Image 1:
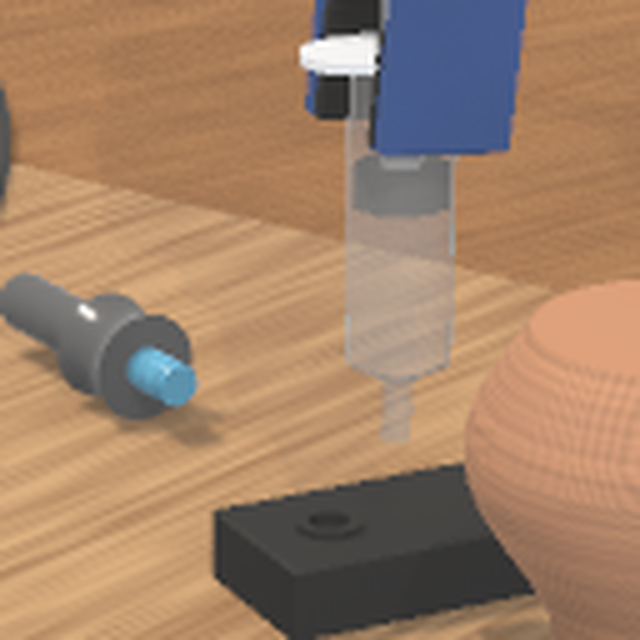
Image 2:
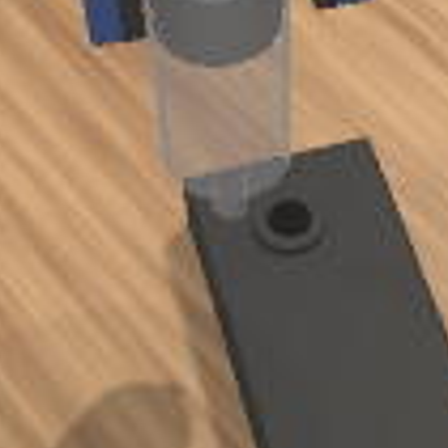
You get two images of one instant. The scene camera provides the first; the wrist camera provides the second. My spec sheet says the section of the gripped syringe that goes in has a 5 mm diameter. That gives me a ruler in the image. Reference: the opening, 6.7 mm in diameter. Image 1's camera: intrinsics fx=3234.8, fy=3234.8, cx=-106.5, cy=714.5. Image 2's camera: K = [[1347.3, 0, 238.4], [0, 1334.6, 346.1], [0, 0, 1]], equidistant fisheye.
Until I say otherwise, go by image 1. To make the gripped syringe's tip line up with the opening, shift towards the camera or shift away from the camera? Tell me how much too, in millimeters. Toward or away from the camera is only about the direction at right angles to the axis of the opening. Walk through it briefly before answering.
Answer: Image 1: leading end at [396, 438], opening at [329, 520]
Image 2: leading end at [231, 207], opening at [289, 218]
Let g be the gap along the axis, d the offset away from image 1's camera, and s the offset to the right in image 1
s ≈ 10.3 mm
In image 1 it looks 12.7 mm out along the axis: 0.93 g + 0.38 d = 12.7
In image 2 it looks -7.8 mm across the axis (right is positive): 0.98 d - 0.22 s = -7.8
Solving: g = 16.0 mm, d = -5.6 mm
So: away, 5.6 mm
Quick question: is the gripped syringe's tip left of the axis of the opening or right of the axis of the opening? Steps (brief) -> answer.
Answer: Leading end at [396, 438], opening at [329, 520]
Gap along the axis ≈ 16.1 mm
Pushed straight in, it lands at [394, 534]
Its miss has a component of 65.7 px right
Scale that way ≈ 6.36 px/mm
Offset = 65.7 / 6.36 = 10.3 mm
So: right
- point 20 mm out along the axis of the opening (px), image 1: [330, 402]
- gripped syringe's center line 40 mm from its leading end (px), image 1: [401, 188]
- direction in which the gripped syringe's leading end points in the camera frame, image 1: [0.05, 0.90, 0.43]
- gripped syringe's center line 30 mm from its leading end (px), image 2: [220, 62]
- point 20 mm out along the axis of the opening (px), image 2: [289, 136]
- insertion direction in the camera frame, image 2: [0.04, 0.47, 0.88]
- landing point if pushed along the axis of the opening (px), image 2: [235, 269]
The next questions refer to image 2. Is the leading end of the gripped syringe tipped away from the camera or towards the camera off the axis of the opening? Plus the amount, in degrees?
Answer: 0°
